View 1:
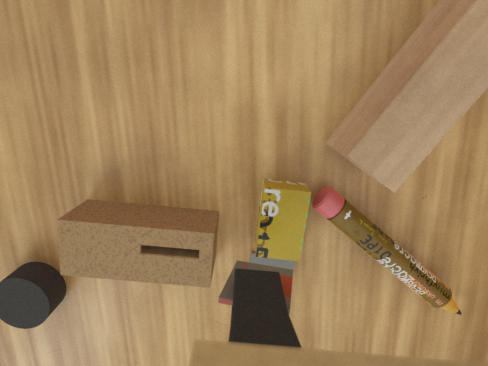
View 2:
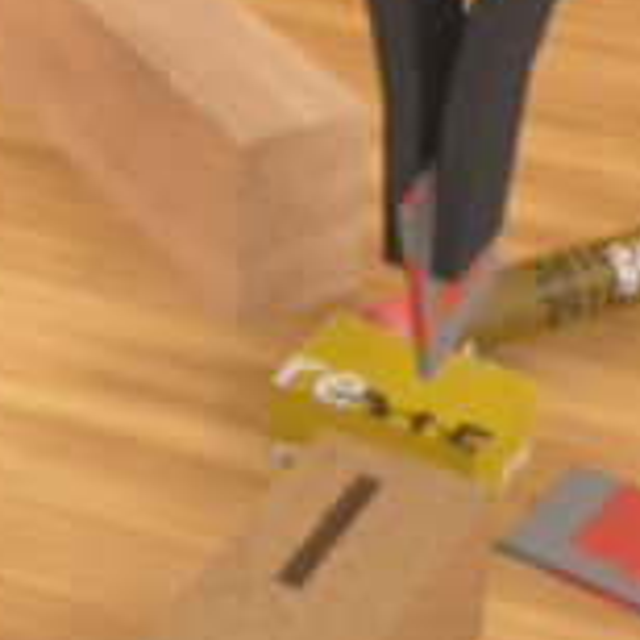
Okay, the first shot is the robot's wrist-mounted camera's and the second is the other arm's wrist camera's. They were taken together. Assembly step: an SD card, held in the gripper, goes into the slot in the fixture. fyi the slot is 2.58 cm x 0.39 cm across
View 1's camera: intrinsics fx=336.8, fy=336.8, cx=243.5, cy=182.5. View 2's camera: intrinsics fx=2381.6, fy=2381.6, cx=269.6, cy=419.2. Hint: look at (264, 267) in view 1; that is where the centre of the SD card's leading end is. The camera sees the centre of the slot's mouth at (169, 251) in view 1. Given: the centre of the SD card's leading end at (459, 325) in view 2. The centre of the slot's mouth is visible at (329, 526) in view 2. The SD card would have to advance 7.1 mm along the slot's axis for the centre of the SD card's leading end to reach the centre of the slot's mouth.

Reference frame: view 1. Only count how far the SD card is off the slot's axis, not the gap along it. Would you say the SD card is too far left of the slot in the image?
No
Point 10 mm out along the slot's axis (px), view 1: (164, 263)
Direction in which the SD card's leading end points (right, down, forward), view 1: [0.18, -0.17, 0.97]
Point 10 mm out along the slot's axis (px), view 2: (332, 469)
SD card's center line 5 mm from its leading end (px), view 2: (456, 300)
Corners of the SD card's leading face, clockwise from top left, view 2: (486, 272), (499, 275), (430, 382), (417, 378)
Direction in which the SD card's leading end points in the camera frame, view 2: [0.12, 0.70, 0.70]
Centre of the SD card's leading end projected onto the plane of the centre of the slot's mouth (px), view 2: (455, 365)
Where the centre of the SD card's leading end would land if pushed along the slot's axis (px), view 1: (263, 259)
